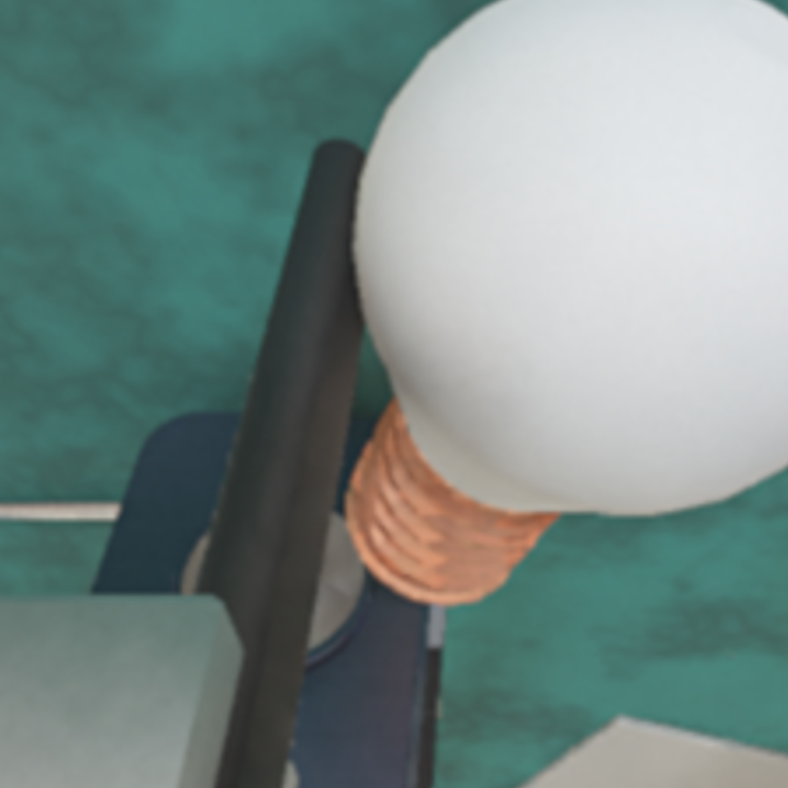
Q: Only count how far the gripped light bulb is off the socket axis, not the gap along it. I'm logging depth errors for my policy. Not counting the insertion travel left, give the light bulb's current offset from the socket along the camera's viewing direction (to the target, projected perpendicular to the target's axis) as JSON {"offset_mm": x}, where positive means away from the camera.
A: {"offset_mm": -9}

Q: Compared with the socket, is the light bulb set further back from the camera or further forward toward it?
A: Further forward

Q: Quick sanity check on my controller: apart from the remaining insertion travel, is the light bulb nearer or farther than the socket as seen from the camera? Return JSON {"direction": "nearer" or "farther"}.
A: {"direction": "nearer"}

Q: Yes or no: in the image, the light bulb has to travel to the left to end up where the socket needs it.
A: Yes

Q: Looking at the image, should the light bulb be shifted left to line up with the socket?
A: Yes

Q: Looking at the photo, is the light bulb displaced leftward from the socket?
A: No

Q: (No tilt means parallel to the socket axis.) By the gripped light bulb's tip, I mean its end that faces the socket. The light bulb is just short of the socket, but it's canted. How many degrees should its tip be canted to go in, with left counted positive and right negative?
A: -19°

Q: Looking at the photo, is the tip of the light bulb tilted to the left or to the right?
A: To the left.

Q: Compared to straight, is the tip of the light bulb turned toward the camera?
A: No

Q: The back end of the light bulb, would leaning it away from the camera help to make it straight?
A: Yes
